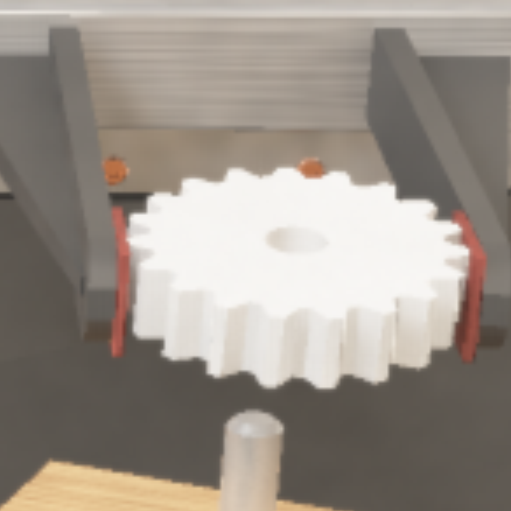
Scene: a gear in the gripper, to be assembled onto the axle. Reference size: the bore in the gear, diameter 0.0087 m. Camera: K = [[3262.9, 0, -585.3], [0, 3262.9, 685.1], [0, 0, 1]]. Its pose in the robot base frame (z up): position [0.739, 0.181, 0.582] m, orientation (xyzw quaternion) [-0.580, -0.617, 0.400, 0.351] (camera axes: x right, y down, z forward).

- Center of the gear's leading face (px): (288, 307)
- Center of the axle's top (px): (255, 418)
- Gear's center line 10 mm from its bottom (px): (295, 244)
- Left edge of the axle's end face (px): (235, 417)
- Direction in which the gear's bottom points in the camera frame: [0.05, 0.82, 0.57]
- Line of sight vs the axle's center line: 69.2 degrees
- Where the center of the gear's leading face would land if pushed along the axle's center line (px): (278, 419)
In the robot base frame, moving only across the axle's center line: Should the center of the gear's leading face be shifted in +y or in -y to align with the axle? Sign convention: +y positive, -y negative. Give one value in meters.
-0.0032
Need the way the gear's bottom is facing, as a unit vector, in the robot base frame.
[-0.15, 0.00, -0.99]
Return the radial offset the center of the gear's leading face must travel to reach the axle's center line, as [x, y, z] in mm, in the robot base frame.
[-0.6, -3.2, 0.0]
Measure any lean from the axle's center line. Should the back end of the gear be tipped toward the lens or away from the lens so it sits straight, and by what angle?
Away from the lens, 8.7°
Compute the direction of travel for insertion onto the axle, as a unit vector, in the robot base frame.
[0.00, 0.00, -1.00]
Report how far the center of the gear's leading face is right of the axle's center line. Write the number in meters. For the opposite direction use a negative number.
0.0032
